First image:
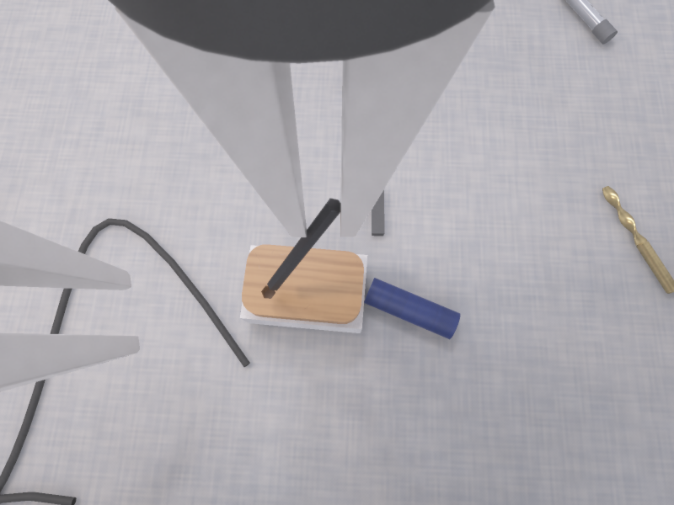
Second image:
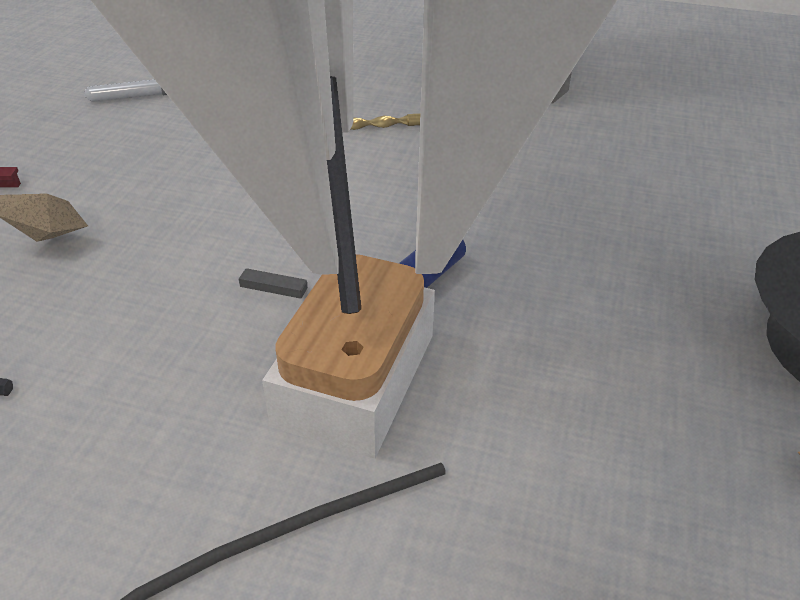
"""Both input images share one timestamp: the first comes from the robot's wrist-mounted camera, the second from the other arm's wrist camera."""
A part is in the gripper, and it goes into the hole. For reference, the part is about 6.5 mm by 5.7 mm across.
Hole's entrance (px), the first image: (268, 292)
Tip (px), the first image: (273, 285)
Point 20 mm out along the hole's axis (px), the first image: (261, 284)
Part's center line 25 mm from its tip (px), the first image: (290, 262)
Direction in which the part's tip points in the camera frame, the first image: [-0.41, 0.44, 0.80]
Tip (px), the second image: (351, 311)
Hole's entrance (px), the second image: (352, 348)
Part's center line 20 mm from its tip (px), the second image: (344, 249)
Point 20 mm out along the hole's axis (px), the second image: (350, 301)
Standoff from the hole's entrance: 12 mm
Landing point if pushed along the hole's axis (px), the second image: (352, 338)
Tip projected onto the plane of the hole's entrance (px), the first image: (277, 289)
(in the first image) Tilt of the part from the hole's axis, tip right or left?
Left
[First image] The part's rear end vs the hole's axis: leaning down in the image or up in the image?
Up
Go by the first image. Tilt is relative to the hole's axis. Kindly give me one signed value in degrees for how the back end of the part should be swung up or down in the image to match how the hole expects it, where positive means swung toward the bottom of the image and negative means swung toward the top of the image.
+12°
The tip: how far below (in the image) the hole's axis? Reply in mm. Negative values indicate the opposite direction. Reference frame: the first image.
-1
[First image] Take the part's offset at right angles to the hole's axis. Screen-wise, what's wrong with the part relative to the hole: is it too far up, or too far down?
It's too far up on the screen.
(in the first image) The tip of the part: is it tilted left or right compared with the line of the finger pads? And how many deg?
24° left
